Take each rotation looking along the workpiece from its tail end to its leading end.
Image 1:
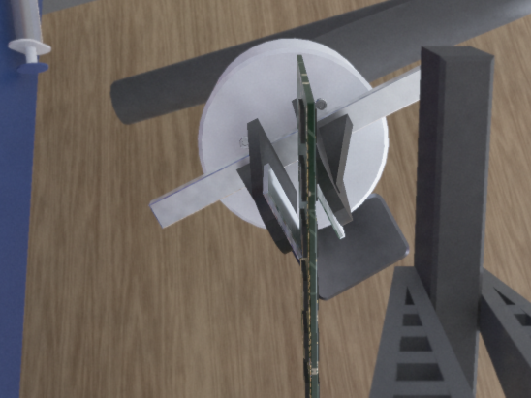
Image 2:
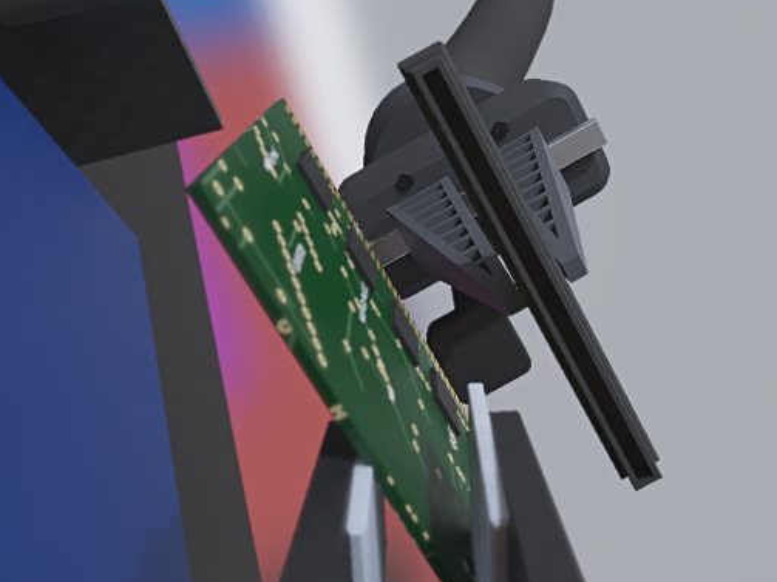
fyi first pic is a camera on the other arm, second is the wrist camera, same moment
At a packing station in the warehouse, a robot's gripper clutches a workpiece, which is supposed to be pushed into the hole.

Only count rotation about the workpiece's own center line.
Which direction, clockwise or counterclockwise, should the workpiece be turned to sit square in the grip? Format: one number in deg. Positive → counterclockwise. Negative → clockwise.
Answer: -25.8

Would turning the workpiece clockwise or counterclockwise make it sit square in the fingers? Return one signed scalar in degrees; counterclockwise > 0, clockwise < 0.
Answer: -25.8
